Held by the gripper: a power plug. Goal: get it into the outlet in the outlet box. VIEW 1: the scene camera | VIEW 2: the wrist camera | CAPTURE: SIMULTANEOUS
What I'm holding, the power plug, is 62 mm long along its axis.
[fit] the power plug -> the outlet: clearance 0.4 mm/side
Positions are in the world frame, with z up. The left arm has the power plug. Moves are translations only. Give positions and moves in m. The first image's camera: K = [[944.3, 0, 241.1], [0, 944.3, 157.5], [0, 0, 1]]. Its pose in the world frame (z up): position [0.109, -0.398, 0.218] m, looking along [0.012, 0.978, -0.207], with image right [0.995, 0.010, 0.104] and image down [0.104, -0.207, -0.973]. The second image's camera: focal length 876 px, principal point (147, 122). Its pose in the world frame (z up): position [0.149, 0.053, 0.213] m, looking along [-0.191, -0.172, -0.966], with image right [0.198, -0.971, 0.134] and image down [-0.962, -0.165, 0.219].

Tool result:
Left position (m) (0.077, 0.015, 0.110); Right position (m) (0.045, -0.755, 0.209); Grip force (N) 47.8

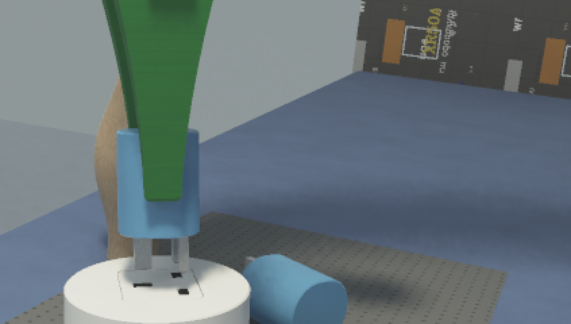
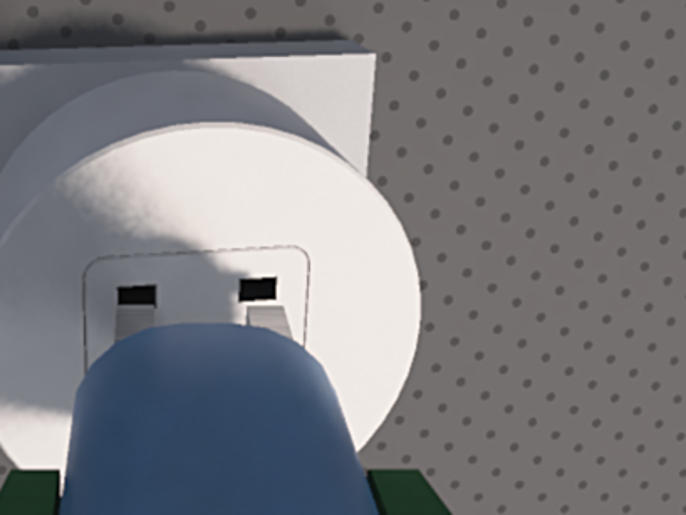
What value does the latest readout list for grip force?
47.8 N
